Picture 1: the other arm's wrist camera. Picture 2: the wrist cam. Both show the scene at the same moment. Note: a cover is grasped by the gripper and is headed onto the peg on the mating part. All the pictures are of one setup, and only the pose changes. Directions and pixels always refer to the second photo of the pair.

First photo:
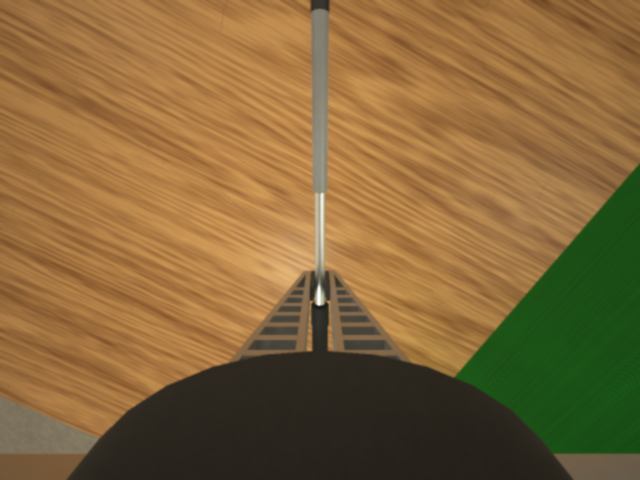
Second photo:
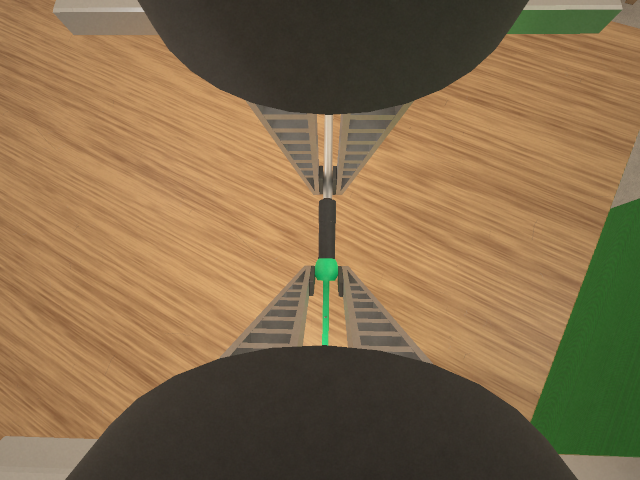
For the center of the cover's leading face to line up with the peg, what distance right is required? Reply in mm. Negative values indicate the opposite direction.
0.0
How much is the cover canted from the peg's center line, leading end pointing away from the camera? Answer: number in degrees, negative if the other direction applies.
0
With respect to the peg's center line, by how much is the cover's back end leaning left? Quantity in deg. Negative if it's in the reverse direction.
0
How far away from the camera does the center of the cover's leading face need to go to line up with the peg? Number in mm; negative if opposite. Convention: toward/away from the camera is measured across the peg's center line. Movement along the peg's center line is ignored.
0.0
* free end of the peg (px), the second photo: (327, 199)
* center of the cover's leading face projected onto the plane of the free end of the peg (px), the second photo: (327, 199)
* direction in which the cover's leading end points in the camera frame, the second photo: [0.02, -0.98, 0.17]

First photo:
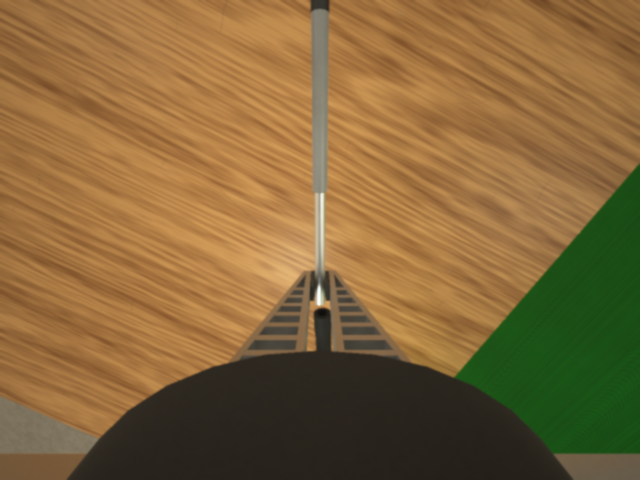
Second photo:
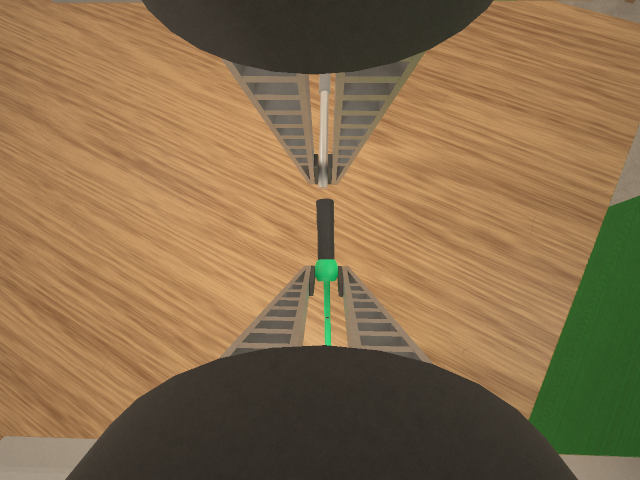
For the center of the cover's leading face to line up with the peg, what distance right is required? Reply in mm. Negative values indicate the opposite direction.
-1.2
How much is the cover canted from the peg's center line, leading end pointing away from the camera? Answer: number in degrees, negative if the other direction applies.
-3
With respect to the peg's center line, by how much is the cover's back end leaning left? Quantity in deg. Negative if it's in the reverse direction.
-2
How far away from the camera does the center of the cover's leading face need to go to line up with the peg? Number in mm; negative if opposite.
-0.7
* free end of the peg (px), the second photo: (322, 188)
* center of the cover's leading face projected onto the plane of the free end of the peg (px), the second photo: (325, 188)
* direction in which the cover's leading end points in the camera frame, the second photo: [-0.02, -0.99, 0.12]
